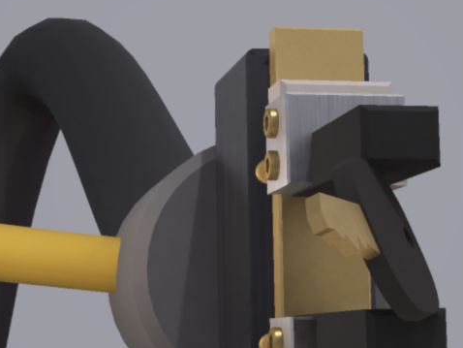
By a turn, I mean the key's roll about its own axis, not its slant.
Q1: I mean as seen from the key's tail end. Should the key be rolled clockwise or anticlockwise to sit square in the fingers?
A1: Anticlockwise
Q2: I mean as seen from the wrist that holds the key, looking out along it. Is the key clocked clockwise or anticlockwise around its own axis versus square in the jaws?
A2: Clockwise
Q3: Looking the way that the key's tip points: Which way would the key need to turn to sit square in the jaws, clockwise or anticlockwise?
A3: Anticlockwise
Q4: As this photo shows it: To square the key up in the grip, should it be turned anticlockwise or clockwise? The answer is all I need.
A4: Clockwise
